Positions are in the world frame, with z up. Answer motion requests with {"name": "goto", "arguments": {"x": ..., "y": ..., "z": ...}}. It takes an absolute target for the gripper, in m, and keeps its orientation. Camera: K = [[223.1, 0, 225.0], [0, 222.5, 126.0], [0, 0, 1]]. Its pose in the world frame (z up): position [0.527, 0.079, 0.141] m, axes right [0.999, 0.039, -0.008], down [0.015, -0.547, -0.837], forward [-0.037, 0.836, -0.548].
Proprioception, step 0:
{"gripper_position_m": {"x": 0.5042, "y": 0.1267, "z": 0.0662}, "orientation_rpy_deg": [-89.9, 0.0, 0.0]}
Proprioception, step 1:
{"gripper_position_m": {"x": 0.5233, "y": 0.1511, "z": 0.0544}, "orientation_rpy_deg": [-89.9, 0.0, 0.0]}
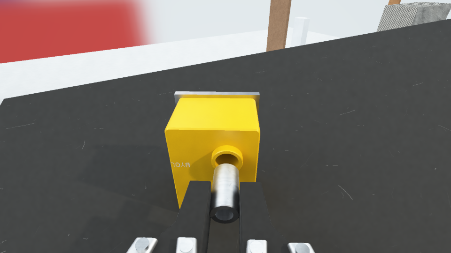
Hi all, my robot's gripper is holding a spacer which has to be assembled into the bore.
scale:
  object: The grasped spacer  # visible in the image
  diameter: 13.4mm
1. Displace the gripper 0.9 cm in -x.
{"name": "goto", "arguments": {"x": 0.5143, "y": 0.1511, "z": 0.0544}}
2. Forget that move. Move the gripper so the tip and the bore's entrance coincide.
{"name": "goto", "arguments": {"x": 0.5233, "y": 0.1588, "z": 0.0544}}
